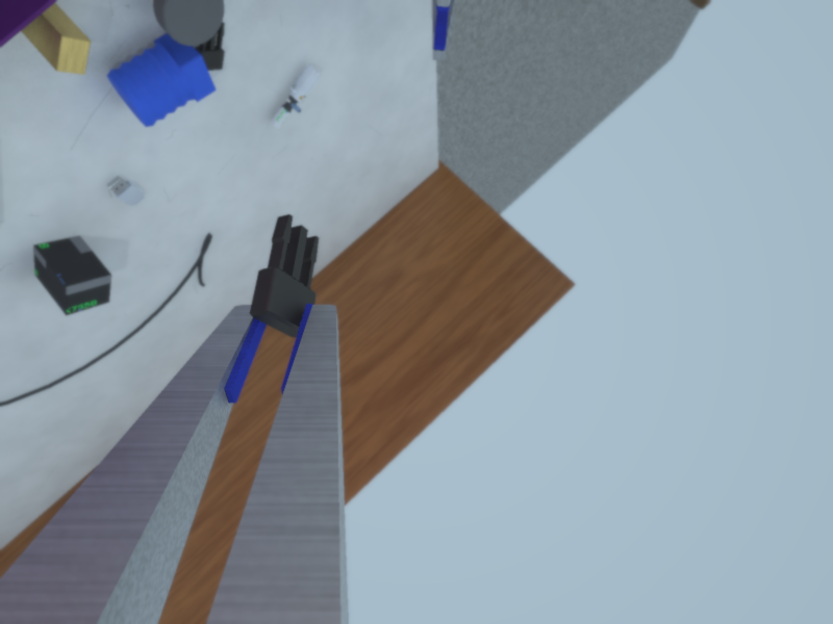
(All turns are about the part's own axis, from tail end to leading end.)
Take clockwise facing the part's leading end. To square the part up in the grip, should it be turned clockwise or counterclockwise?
counterclockwise

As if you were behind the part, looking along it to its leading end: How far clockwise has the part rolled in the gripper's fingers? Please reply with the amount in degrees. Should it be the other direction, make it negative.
-26.9

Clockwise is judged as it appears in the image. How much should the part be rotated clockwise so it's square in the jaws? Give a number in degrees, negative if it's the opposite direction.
26.9

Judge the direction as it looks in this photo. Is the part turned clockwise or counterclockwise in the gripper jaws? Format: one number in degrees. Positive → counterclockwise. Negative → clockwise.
26.9
